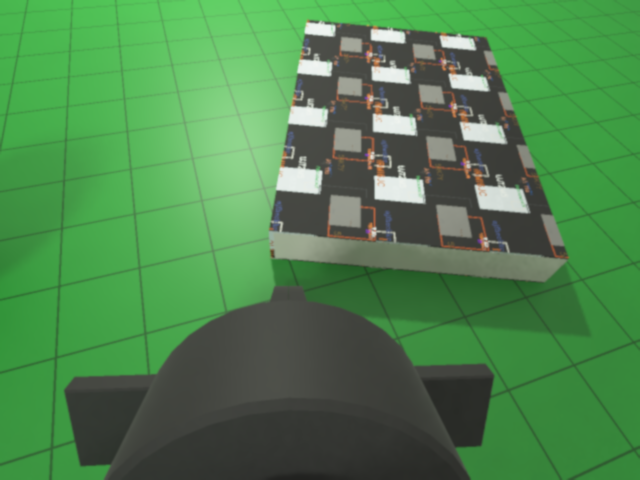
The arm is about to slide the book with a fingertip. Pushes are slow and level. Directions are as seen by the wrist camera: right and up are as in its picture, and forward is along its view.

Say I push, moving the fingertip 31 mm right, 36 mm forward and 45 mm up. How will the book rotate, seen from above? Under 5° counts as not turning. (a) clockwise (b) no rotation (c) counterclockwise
b
